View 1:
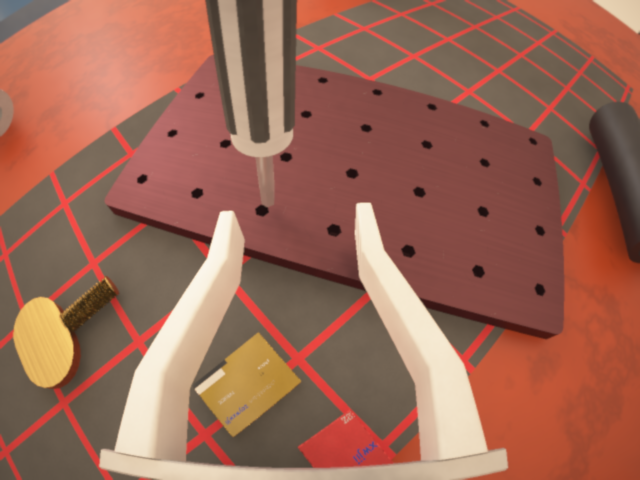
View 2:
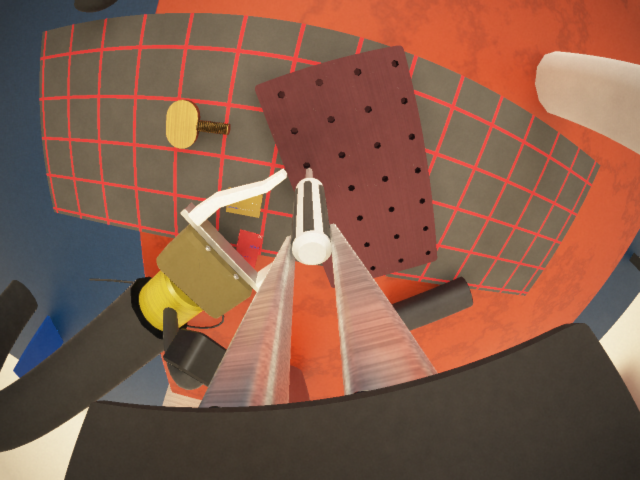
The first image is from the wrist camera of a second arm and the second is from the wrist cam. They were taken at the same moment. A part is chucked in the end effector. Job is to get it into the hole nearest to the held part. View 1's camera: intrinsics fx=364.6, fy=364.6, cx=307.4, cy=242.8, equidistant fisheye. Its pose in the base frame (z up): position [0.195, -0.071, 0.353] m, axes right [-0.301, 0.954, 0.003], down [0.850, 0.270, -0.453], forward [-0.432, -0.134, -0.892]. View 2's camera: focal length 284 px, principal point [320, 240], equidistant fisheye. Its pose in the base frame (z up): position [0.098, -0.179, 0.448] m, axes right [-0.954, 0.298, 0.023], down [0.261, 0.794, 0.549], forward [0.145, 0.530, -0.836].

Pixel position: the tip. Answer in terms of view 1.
[268, 201]
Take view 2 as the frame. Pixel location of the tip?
[309, 170]
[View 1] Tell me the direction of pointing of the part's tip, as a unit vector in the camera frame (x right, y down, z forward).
[-0.04, 0.46, 0.89]
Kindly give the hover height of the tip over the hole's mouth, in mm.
6 mm
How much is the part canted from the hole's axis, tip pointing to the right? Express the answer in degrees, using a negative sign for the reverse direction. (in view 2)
-1.5
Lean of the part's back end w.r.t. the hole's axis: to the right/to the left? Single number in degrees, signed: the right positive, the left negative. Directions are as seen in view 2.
1.5
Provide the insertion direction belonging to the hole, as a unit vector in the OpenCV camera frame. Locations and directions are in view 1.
[0.00, 0.45, 0.89]
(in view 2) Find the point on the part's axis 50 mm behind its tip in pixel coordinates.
[310, 198]
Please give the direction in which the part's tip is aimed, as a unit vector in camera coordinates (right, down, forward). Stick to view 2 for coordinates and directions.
[-0.05, -0.57, 0.82]
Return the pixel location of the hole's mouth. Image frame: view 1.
[262, 210]
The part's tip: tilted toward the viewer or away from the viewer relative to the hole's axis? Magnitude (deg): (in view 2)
toward, 1.4 degrees
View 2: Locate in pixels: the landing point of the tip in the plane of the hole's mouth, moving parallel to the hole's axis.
[309, 168]
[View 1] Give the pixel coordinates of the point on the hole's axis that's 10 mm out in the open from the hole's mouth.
[259, 196]
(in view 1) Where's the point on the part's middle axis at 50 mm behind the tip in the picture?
[259, 104]
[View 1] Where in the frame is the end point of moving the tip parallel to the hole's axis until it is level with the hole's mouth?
[269, 210]
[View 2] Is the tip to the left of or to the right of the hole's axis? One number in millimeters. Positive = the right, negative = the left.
2
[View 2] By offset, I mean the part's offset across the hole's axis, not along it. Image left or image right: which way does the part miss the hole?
Image right
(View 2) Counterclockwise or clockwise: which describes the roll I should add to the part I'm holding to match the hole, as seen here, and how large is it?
Counterclockwise, 16.0°.
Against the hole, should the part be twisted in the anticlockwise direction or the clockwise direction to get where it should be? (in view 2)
anticlockwise
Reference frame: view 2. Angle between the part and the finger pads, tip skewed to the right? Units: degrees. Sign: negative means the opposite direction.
-0.9
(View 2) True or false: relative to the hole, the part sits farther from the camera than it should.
True
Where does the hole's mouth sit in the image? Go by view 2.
[306, 165]
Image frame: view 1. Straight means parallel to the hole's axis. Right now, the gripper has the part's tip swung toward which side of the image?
Left
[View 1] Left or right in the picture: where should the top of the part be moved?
Left
